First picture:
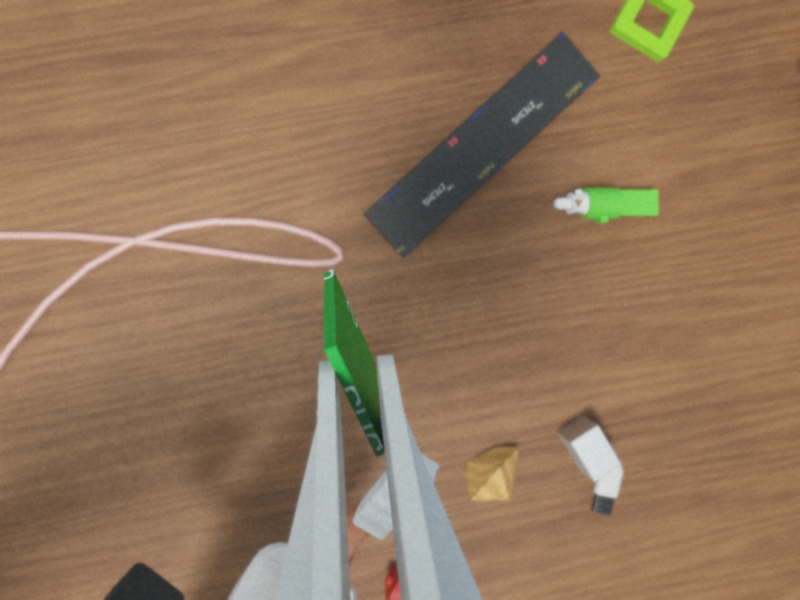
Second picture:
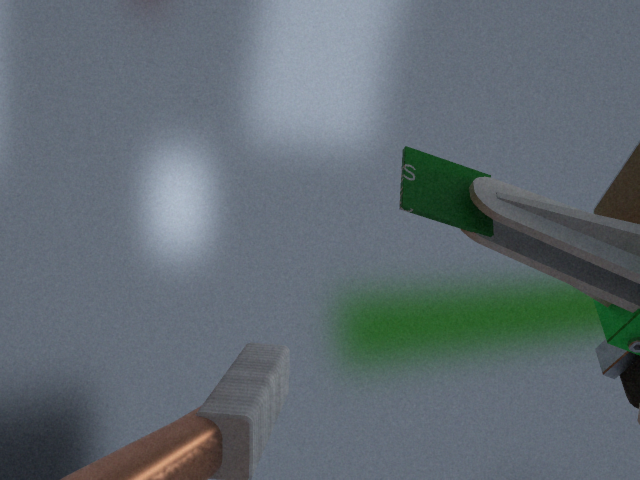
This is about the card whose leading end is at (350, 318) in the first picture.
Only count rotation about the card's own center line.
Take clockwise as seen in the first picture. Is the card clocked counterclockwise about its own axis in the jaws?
yes
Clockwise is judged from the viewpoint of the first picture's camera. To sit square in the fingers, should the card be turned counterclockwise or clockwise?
clockwise
